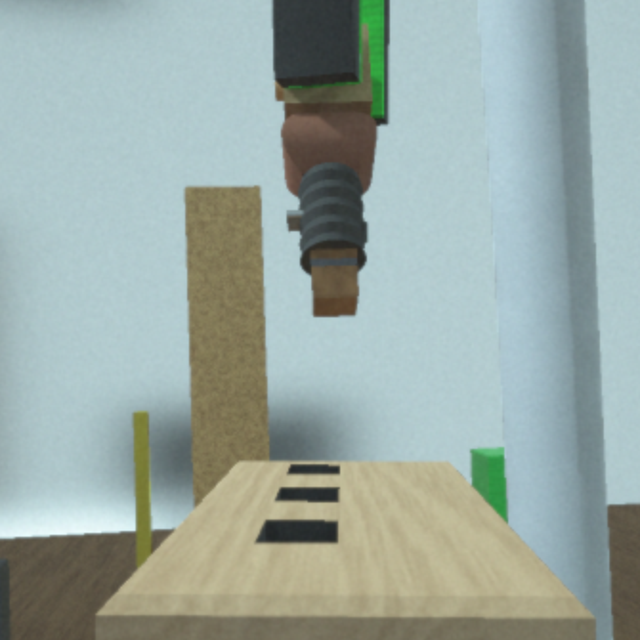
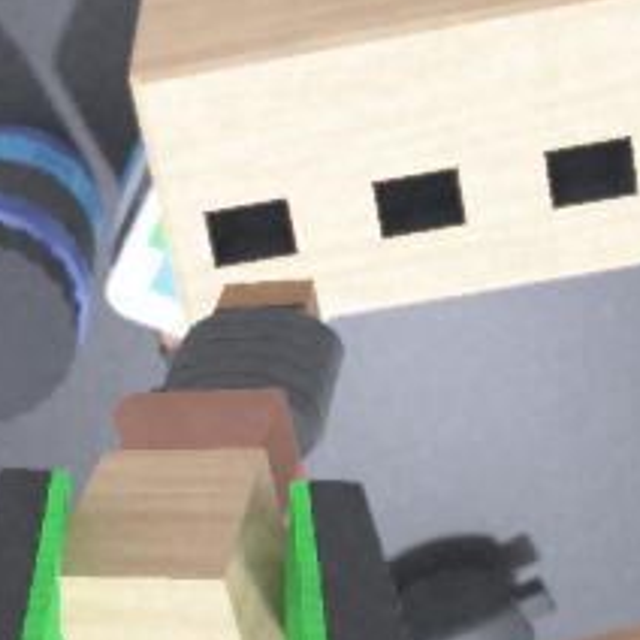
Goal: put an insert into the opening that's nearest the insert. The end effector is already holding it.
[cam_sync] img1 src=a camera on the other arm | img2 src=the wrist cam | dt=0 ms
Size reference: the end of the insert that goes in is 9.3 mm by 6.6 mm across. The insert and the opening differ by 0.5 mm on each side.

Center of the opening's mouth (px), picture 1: (314, 469)
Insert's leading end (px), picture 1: (335, 307)
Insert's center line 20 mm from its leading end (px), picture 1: (330, 182)
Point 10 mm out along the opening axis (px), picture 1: (314, 401)
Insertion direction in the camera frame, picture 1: [0.00, 1.00, -0.02]
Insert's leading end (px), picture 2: (276, 307)
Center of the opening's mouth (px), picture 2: (250, 233)
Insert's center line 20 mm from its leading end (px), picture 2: (229, 438)
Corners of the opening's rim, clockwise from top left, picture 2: (202, 212), (287, 196), (299, 254), (214, 269)
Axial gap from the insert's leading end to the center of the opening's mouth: 23.8 mm
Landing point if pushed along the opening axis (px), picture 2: (265, 206)
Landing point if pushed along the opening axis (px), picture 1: (335, 472)

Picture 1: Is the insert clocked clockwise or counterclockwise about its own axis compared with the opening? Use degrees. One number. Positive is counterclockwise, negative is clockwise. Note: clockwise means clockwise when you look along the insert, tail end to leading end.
2

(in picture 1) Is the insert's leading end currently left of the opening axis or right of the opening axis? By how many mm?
3.0 mm right

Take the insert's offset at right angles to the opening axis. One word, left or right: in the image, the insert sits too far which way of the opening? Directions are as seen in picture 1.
right

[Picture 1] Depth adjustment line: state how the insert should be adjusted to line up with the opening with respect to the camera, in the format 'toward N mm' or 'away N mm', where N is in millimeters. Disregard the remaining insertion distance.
away 2.5 mm

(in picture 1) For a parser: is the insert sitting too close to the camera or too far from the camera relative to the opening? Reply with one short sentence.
It is too close to the camera.

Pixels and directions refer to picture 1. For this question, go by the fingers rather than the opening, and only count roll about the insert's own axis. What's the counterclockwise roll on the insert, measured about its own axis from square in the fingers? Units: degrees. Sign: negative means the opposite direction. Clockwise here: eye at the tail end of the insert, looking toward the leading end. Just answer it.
16

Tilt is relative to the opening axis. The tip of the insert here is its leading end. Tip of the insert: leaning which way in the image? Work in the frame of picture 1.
Right

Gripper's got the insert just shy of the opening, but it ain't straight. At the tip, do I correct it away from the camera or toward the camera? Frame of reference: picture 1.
Away
